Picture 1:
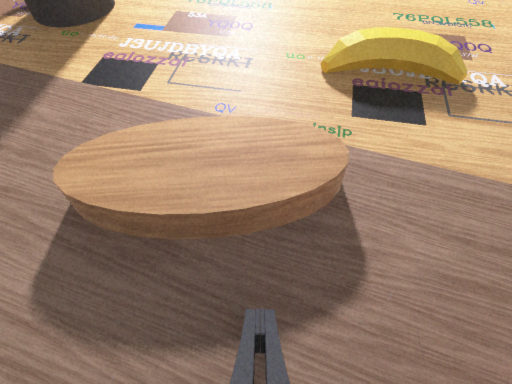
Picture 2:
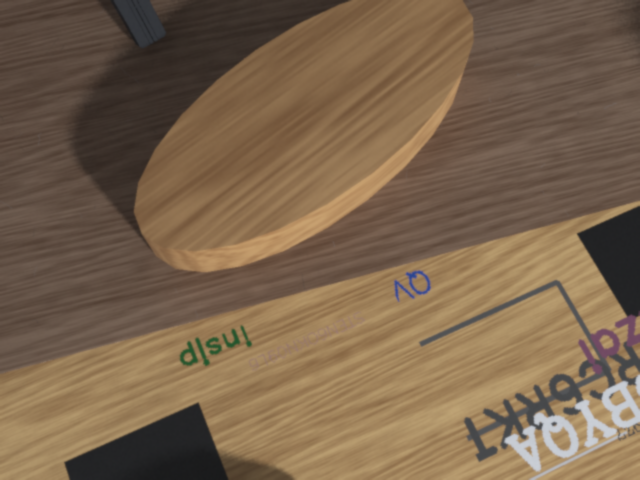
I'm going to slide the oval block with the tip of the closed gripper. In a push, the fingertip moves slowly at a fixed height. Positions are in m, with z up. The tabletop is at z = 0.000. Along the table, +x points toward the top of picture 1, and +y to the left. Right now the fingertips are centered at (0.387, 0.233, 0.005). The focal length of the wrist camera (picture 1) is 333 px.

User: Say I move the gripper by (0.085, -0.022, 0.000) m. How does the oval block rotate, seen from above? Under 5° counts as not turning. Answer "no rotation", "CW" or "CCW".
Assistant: CCW

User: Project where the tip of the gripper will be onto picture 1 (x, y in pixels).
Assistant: (294, 181)

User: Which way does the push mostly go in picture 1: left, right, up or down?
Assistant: up

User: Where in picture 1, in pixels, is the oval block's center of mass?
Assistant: (206, 173)

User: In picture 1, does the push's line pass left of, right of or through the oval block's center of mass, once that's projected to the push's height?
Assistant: Right of it
